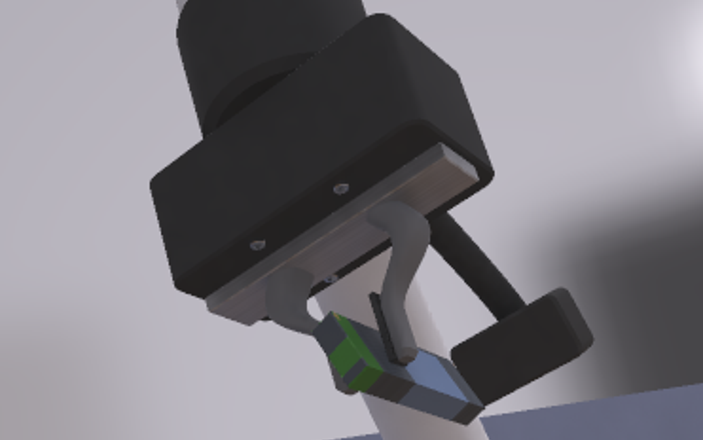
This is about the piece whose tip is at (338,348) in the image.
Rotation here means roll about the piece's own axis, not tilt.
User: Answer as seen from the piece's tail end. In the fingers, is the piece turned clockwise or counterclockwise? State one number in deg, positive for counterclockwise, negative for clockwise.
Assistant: -17.6
